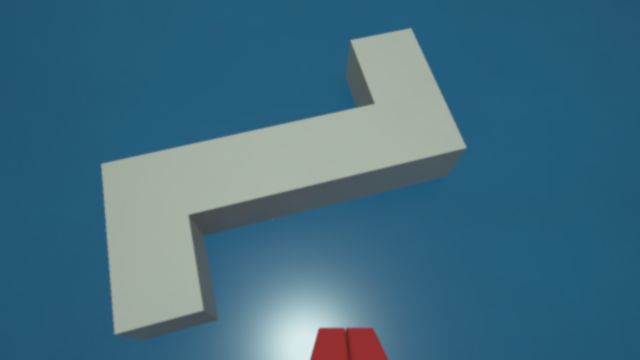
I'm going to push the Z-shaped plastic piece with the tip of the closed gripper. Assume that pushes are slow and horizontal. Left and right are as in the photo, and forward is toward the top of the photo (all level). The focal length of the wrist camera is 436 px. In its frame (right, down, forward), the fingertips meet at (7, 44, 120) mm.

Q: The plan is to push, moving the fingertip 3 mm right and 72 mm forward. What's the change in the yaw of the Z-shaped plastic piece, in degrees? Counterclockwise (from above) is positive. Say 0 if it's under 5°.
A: 23

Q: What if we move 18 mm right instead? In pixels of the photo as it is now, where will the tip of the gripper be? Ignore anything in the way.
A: (410, 339)
